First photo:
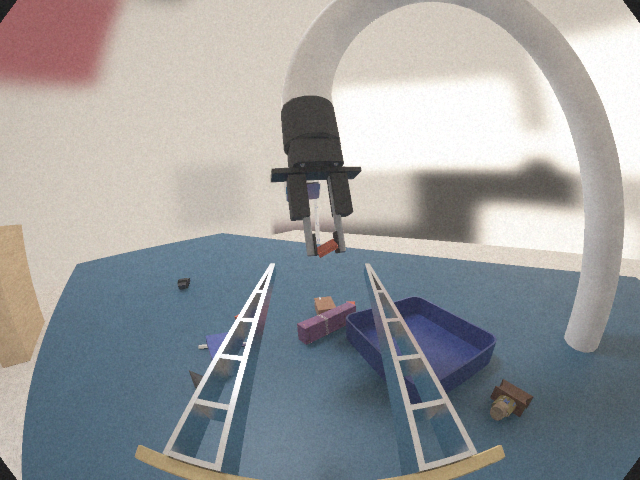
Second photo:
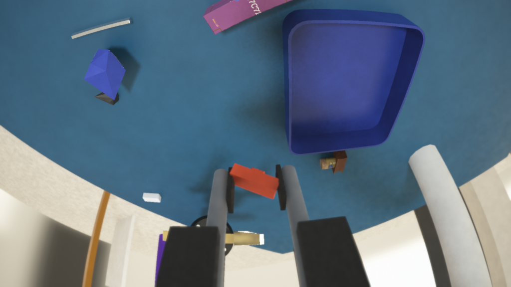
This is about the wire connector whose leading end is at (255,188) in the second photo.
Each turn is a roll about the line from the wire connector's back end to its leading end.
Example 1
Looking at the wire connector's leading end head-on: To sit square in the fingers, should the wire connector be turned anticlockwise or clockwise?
clockwise
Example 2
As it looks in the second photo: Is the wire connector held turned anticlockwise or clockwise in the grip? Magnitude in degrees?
clockwise, 25°
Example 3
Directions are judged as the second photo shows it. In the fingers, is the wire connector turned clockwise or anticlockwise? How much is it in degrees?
clockwise, 25°
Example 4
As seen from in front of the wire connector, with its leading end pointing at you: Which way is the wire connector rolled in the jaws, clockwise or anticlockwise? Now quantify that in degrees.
anticlockwise, 25°
